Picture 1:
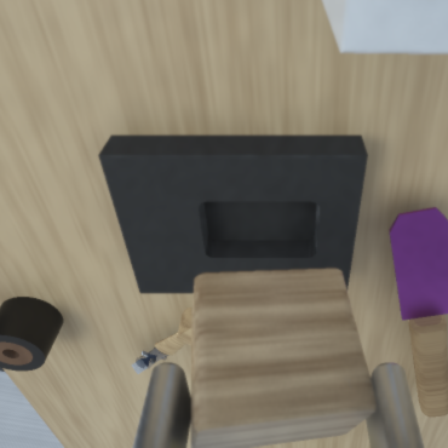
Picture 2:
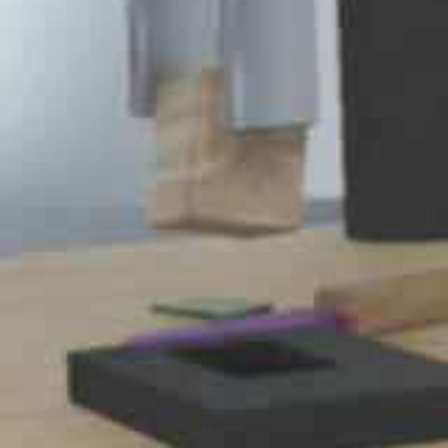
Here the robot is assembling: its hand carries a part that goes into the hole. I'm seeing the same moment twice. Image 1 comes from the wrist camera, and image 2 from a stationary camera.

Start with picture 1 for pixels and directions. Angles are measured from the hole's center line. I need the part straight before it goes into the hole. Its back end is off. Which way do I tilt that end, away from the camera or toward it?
Toward the camera.
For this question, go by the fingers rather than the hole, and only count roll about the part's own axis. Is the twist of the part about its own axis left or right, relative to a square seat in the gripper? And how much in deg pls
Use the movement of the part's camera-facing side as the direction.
right, 11°
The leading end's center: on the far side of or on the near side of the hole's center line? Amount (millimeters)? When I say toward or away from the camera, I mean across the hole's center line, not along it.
near side, 5.9 mm
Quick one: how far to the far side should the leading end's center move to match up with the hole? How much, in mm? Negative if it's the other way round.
5.9
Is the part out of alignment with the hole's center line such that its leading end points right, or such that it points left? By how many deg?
left, 9°
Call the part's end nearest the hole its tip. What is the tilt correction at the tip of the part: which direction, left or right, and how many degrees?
Right, 9°
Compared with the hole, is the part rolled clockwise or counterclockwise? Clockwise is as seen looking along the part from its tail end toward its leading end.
clockwise
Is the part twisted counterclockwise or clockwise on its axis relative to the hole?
clockwise
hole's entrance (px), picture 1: (259, 231)
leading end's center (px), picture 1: (264, 292)
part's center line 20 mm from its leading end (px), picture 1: (273, 364)
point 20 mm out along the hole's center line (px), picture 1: (257, 275)
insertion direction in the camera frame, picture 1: [0.00, -0.57, 0.82]
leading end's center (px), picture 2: (220, 230)
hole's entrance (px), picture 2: (252, 358)
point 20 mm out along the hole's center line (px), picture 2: (249, 275)
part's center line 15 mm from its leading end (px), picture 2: (225, 167)
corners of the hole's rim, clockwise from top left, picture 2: (160, 351), (266, 339), (349, 366), (237, 379)
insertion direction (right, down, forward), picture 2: [0.06, 0.99, 0.10]
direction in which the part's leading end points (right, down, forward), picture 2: [-0.10, 0.99, -0.09]
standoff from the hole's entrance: 30.9 mm
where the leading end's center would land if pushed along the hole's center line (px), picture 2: (225, 359)
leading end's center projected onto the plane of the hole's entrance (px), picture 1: (267, 219)
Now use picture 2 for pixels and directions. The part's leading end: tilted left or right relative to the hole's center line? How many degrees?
left, 7°
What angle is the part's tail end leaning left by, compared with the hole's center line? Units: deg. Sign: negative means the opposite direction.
-7
